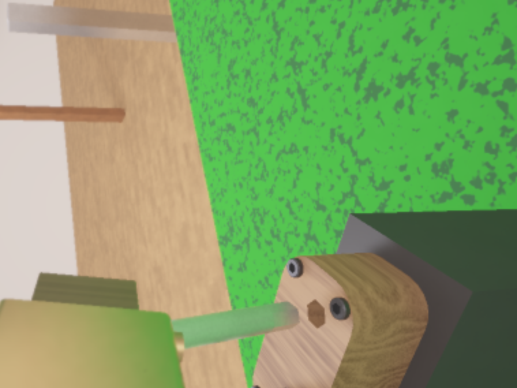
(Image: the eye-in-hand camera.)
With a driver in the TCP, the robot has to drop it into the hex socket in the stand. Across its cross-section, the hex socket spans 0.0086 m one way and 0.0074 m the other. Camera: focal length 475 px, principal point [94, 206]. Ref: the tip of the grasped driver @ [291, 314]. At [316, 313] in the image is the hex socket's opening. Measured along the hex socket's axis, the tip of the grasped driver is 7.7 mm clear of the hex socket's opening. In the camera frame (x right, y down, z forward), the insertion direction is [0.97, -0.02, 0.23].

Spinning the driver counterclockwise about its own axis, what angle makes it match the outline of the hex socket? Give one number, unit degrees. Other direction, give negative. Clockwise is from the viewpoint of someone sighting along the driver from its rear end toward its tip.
-2.5

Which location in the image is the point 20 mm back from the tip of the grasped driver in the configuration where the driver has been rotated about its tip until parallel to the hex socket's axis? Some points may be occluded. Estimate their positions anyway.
[228, 319]

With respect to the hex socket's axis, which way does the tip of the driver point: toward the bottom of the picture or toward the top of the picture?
Up

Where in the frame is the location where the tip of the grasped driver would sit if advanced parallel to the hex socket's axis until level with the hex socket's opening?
[314, 312]

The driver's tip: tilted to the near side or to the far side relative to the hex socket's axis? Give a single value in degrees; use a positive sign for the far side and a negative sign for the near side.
8.8

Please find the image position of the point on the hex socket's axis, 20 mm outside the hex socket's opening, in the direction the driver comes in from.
[254, 319]

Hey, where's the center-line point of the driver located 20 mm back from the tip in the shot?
[235, 324]

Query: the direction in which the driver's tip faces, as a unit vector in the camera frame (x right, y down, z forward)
[0.92, -0.04, 0.39]
